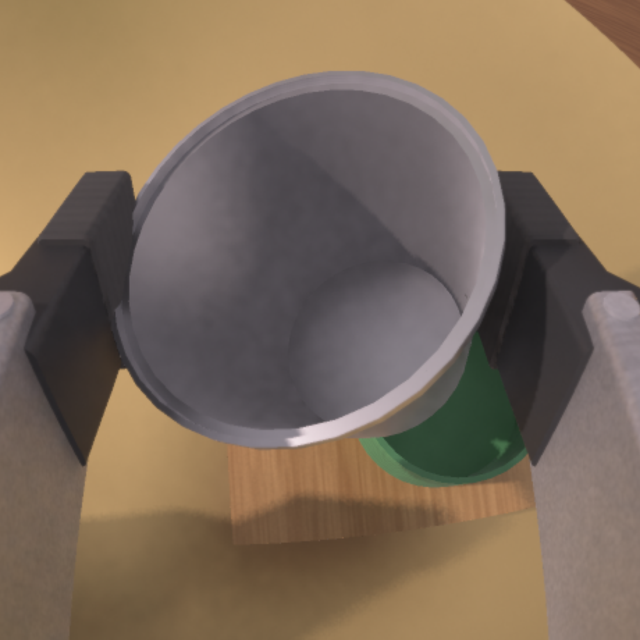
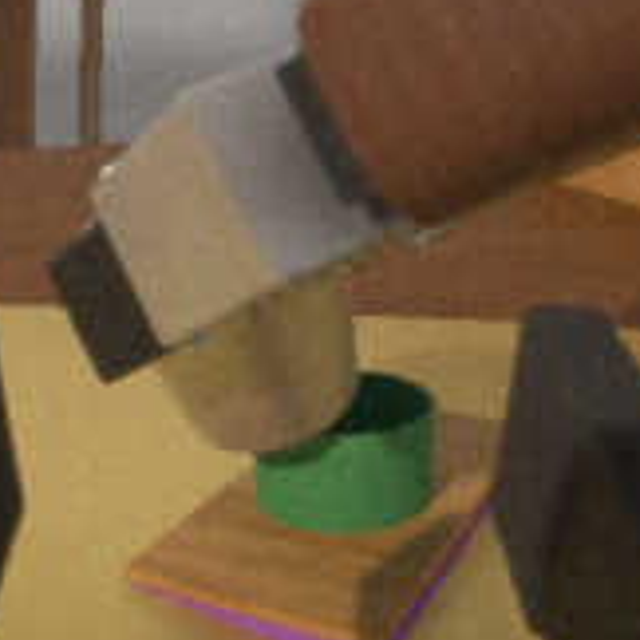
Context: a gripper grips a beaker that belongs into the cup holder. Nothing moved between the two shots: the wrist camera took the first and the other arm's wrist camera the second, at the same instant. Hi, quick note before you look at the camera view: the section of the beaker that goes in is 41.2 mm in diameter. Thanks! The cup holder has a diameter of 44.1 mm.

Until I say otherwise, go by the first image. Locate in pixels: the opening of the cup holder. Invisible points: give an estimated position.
(460, 382)
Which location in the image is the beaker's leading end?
(373, 343)
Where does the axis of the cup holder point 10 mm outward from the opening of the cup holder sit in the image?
(472, 371)
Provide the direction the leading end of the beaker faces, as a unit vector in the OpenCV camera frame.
[0.35, 0.48, 0.80]
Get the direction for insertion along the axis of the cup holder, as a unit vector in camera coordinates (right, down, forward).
[0.00, 0.46, 0.89]
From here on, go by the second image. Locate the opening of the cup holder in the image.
(343, 400)
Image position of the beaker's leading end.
(273, 394)
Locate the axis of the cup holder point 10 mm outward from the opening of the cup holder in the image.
(343, 363)
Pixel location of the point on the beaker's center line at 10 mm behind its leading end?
(261, 360)
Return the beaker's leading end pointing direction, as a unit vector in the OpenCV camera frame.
[0.28, 0.75, 0.59]
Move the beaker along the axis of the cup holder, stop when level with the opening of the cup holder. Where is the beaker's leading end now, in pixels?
(274, 423)
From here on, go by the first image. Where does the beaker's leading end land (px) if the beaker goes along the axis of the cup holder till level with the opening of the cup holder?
(370, 352)
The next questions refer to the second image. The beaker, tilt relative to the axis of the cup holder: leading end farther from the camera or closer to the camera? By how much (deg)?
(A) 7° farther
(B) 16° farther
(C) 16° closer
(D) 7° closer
B
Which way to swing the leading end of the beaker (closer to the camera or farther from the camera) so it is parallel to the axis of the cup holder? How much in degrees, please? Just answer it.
16° closer
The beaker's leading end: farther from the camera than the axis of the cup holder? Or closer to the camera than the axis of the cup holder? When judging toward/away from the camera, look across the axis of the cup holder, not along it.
Closer
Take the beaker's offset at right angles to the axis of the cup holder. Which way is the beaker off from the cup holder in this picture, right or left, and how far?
Left, 17.2 mm
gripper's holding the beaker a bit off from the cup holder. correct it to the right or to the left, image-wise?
to the right
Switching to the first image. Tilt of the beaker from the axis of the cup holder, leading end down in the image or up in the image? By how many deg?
3° down
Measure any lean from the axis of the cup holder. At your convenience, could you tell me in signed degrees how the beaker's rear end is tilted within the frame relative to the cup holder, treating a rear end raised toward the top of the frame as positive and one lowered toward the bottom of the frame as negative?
+3°
